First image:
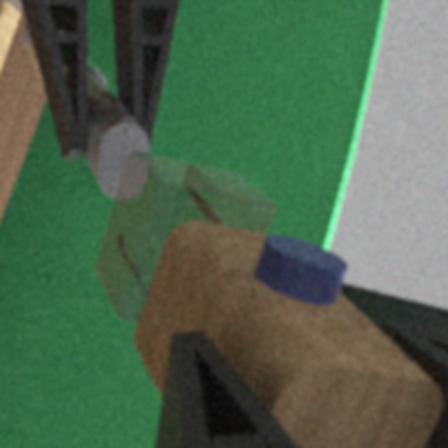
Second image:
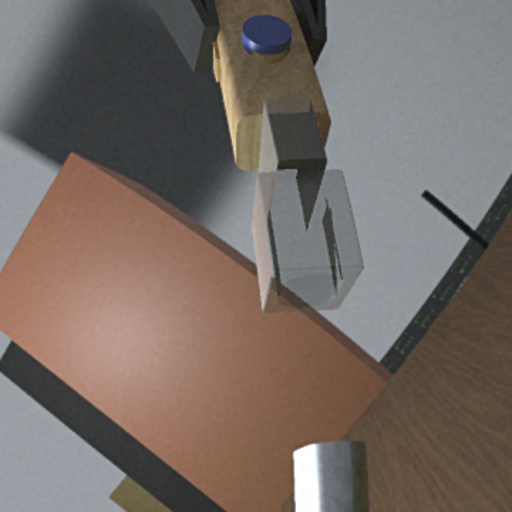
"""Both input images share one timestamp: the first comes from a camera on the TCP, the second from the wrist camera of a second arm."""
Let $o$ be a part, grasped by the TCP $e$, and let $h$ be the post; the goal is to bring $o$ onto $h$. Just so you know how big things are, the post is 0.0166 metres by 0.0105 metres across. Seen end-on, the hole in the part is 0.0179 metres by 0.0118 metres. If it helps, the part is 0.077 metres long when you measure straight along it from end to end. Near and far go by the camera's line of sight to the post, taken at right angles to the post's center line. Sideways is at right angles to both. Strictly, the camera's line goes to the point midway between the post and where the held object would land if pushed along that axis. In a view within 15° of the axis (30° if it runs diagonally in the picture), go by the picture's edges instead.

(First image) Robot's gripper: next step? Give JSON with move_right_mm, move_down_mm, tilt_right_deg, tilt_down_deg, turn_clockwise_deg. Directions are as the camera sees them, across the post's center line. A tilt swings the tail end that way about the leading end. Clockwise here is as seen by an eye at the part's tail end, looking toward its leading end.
{"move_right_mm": -0.1, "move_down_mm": -1.6, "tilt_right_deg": -1, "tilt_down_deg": 2, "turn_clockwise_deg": -12}

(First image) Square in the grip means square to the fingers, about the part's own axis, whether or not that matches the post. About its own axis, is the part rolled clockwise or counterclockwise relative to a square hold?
Clockwise

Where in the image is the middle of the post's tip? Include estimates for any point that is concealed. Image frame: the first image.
(123, 161)

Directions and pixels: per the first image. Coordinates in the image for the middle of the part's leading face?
(155, 220)

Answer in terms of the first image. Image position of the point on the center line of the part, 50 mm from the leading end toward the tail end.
(251, 347)

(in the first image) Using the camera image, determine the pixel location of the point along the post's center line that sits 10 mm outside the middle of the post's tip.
(133, 176)

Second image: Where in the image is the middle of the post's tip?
(329, 448)

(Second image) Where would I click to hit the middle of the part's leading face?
(309, 292)

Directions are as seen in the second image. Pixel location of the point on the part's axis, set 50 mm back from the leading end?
(268, 90)

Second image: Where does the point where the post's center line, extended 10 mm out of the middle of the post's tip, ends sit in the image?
(325, 391)

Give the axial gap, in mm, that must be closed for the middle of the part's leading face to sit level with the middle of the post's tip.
30 mm

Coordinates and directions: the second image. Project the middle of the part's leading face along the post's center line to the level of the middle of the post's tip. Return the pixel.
(324, 449)

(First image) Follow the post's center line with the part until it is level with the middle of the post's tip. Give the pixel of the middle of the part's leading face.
(123, 169)

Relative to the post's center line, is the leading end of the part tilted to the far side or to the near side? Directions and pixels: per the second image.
Far side

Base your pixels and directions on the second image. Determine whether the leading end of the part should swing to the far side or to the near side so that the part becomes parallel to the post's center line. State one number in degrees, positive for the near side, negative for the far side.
2.6
